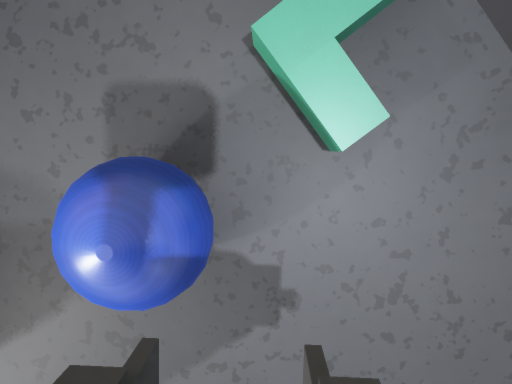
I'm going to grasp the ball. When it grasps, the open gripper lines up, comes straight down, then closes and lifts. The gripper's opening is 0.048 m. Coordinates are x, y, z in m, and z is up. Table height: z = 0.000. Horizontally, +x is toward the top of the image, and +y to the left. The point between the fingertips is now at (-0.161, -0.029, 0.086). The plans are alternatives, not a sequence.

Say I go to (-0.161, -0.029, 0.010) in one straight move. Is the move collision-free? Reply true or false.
false

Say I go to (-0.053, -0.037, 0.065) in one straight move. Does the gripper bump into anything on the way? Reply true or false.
false

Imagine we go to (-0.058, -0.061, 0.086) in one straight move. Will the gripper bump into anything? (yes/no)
no
